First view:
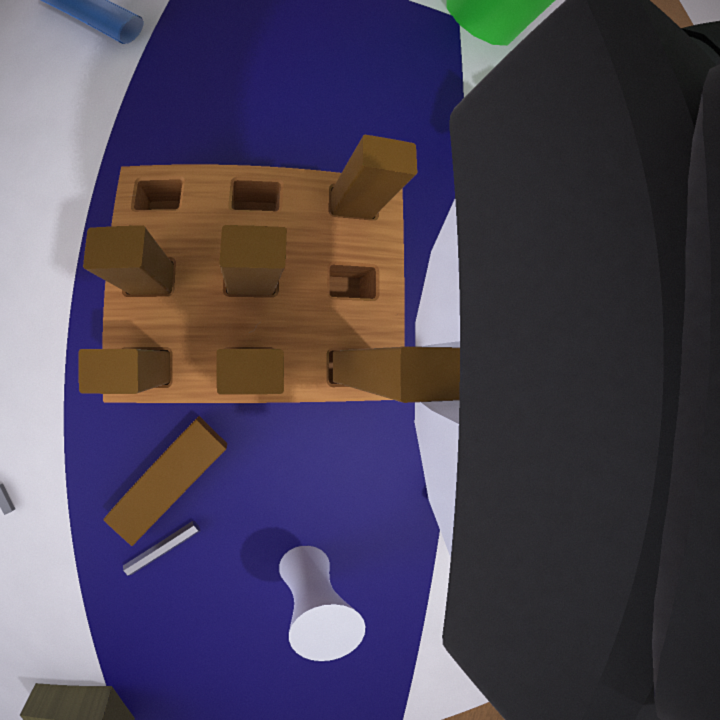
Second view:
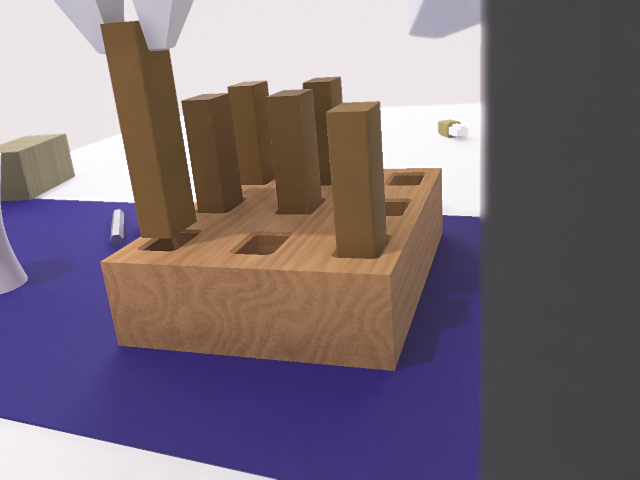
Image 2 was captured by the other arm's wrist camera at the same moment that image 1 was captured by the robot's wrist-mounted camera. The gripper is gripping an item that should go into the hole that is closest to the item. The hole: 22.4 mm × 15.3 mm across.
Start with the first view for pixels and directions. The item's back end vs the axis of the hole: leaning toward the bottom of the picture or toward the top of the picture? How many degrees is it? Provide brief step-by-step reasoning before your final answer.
Tip at (356, 366)
50 mm back along its center line: (397, 370)
If it were straight, that would be at (397, 369)
The difference has a component of 0.5 px toward the bottom of the picture
At about 3.06 px/mm, that's 0.5 / 3.06 = 0.2 mm
Its back end leans asin(0.2 / 50) = 0° that way
=> 0°

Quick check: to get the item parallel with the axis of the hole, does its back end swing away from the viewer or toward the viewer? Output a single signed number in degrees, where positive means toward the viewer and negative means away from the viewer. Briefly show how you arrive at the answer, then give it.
Tip at (356, 366)
50 mm back along its center line: (397, 370)
If it were straight, that would be at (397, 369)
The difference has a component of 0.1 px away from the viewer
At about 2.84 px/mm, that's 0.1 / 2.84 = 0.0 mm
Its back end leans asin(0.0 / 50) = 0° that way
=> 0

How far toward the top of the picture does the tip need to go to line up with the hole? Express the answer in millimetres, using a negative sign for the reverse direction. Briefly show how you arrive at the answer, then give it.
Tip at (356, 366), hole at (353, 367)
Gap along the axis ≈ 4.5 mm
Pushed straight in, it lands at (353, 366)
Its miss has a component of 1.1 px toward the top of the picture
Scale that way ≈ 2.18 px/mm
Offset = 1.1 / 2.18 = 0.5 mm
=> -0.5

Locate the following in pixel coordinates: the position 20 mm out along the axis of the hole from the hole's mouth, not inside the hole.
(366, 368)

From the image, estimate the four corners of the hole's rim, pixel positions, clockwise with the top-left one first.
(329, 350), (376, 350), (376, 383), (329, 384)

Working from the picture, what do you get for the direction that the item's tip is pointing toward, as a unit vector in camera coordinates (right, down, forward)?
[-0.28, -0.01, 0.96]

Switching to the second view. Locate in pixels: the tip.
(169, 229)

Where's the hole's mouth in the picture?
(170, 239)

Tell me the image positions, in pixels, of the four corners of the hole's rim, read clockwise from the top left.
(138, 249), (168, 229), (200, 230), (173, 250)

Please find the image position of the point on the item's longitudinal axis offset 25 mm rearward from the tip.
(159, 168)

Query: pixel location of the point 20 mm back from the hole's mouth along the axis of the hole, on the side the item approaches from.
(162, 191)

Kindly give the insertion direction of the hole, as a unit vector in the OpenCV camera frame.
[0.08, 0.94, 0.34]

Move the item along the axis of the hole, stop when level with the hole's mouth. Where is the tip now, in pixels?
(171, 239)
